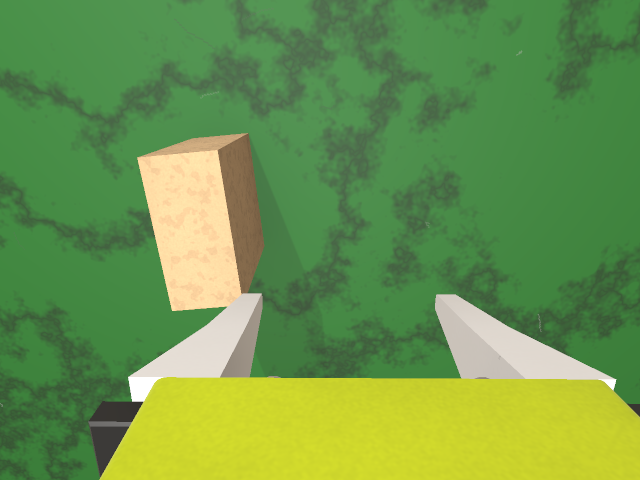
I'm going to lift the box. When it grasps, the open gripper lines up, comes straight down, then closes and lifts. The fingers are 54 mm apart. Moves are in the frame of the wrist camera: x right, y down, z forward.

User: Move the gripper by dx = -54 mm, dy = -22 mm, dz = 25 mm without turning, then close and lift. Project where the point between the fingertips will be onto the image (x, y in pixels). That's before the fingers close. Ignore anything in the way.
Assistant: (198, 232)

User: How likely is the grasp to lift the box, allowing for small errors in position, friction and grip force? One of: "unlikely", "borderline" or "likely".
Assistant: borderline
